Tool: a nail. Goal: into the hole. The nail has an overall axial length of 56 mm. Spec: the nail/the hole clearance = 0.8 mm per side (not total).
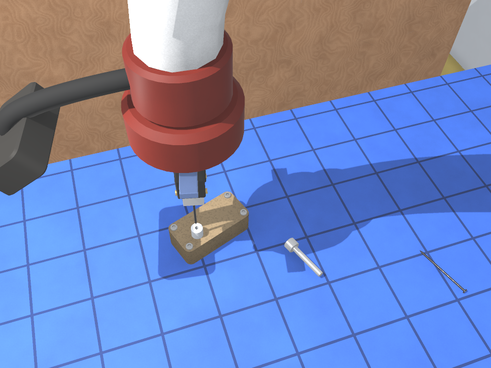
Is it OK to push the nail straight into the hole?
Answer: Yes. It's lined up and straight, so guide it straight in.
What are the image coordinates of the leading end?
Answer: (196, 224)
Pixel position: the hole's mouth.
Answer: (196, 227)
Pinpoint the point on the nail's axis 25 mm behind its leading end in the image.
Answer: (194, 208)
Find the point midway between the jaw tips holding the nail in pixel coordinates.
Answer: (193, 195)
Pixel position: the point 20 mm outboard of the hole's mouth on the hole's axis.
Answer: (195, 215)
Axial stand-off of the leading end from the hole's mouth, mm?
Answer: 6.4 mm
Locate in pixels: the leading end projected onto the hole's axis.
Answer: (196, 224)
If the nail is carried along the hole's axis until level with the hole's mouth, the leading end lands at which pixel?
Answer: (196, 227)
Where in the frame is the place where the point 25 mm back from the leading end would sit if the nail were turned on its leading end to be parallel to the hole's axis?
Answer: (194, 208)
